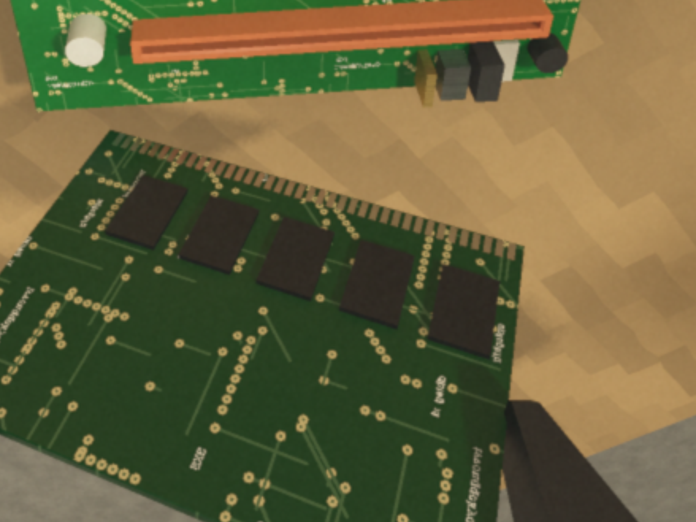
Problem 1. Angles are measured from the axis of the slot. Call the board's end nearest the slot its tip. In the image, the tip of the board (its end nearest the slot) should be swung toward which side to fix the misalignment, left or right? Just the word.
left

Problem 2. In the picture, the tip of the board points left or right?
right

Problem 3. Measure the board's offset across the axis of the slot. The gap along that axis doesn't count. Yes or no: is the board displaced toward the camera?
No

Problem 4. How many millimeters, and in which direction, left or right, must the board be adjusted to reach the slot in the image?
13.8 mm, right

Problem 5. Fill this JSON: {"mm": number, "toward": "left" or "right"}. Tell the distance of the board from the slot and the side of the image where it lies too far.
{"mm": 13.8, "toward": "left"}

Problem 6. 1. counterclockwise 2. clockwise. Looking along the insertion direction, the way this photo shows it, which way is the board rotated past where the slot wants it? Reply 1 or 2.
2

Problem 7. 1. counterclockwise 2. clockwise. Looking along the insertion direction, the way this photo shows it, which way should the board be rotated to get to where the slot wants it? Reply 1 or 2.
1

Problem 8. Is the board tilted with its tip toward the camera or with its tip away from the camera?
It's tilted 9° with its tip away from the camera.

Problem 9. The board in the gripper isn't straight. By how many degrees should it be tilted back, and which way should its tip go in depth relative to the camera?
9°, tip toward the camera

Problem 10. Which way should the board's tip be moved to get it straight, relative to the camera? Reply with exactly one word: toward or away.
toward
